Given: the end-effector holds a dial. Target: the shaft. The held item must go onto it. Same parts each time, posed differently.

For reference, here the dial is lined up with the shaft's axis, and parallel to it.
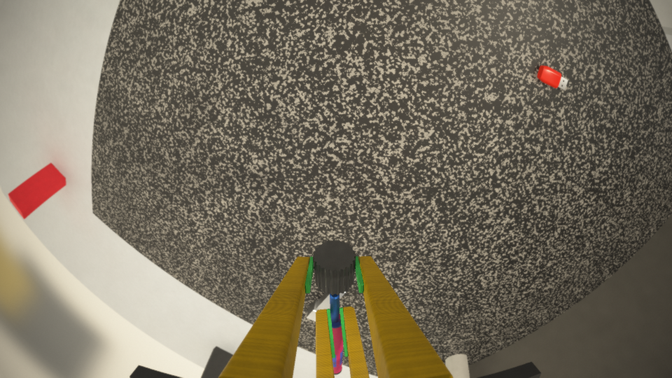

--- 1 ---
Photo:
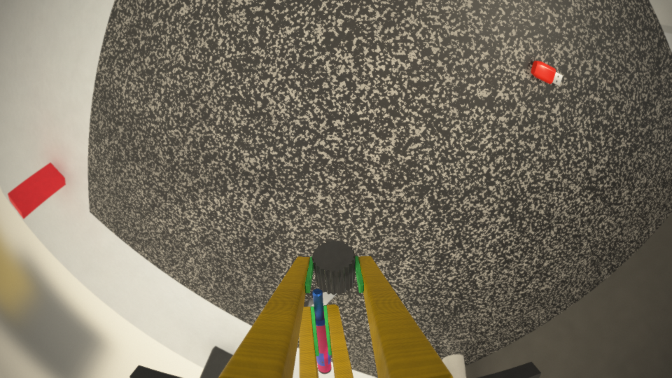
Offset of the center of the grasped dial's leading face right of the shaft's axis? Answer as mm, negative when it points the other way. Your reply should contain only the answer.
10.3
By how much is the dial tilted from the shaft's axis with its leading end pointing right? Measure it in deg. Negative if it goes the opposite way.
3
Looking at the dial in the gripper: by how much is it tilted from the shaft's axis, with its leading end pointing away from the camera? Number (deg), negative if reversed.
1

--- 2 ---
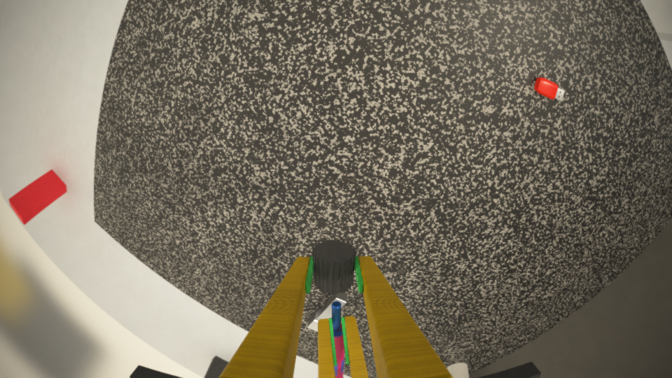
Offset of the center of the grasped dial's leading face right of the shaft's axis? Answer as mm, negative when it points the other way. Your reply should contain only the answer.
-1.6
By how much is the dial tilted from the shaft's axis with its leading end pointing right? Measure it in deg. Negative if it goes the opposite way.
-2
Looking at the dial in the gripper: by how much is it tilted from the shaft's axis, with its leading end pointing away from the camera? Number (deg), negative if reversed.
-12
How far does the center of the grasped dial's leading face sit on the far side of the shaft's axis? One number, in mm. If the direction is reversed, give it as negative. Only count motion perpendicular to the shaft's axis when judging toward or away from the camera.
-1.6

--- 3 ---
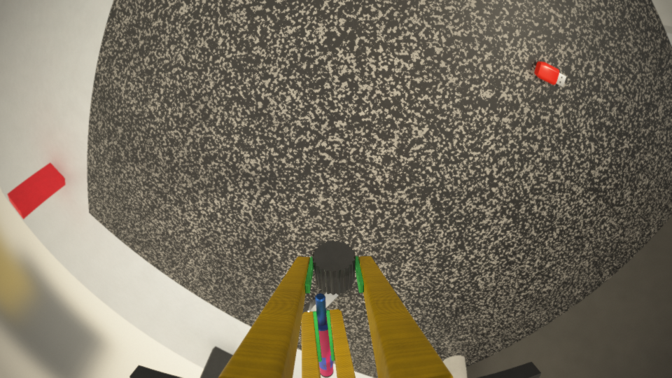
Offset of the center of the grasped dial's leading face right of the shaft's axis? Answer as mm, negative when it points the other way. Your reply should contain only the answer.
8.4
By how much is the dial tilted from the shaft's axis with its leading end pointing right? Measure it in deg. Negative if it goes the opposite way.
2
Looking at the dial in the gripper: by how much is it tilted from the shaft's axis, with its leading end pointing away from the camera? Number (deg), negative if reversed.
1
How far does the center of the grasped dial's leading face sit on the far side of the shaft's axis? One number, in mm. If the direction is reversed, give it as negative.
3.9

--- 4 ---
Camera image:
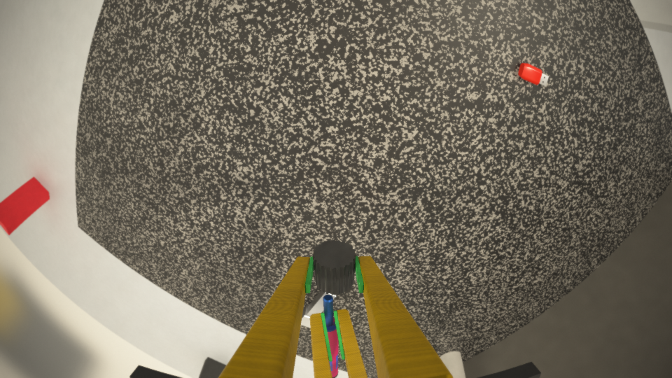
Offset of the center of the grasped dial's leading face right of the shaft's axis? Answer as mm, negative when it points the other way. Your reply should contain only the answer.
3.7
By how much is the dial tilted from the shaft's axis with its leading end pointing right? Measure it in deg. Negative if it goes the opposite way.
0
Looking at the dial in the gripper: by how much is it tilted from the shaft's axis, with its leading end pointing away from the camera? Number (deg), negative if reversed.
-3
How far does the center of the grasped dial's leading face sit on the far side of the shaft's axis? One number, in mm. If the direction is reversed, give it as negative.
0.6
